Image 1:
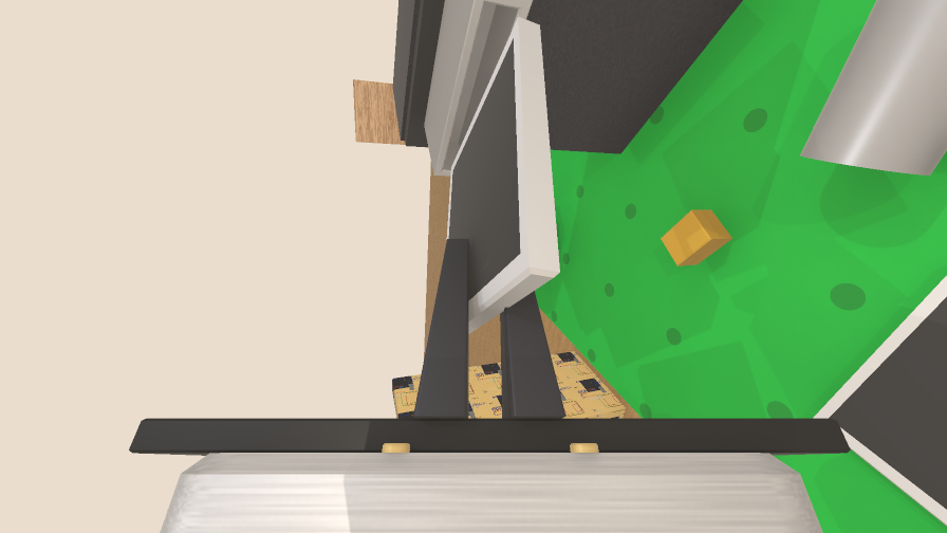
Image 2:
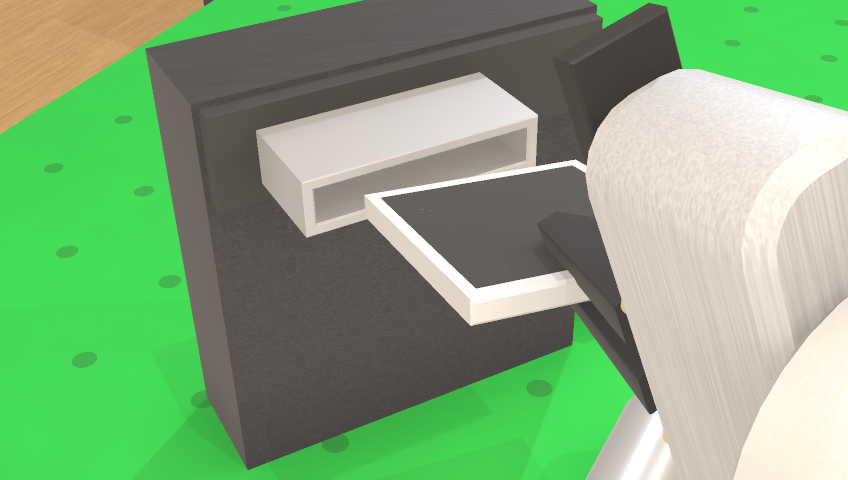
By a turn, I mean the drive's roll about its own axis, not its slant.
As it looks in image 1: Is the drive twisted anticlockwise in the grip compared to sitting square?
no

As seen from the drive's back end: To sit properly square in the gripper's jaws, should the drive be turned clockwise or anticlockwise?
anticlockwise

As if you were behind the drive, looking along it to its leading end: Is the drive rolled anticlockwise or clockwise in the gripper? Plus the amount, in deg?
clockwise, 19.3°

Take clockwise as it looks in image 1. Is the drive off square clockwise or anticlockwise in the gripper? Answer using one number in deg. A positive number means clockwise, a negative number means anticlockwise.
19.3
